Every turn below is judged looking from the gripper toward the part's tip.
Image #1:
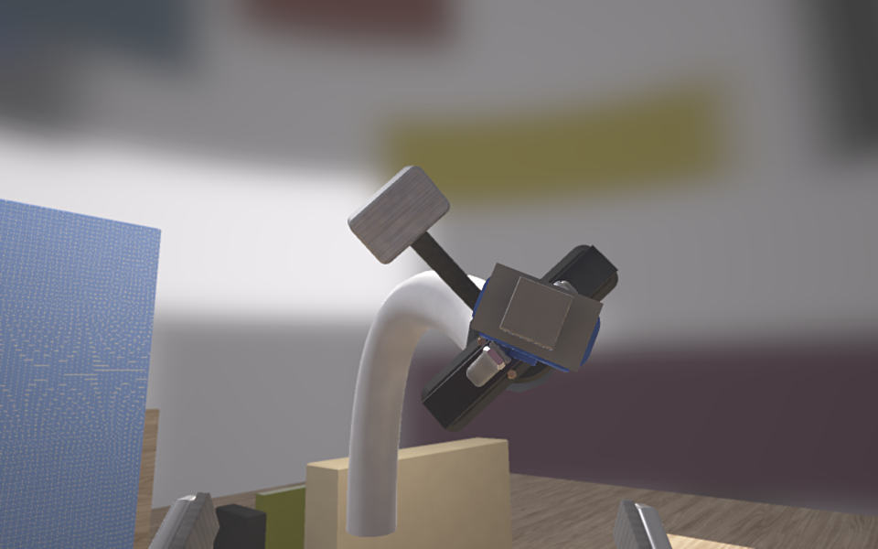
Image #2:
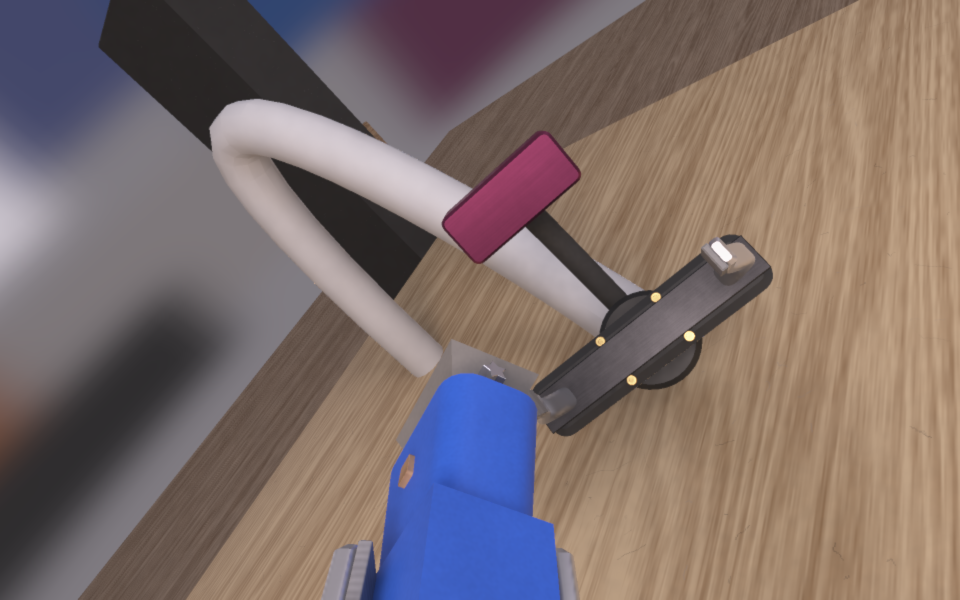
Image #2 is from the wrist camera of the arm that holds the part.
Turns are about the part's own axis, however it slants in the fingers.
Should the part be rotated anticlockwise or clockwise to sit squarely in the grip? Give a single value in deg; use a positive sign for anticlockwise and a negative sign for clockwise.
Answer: 24.7
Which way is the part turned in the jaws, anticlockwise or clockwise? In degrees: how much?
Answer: clockwise, 24.7 deg
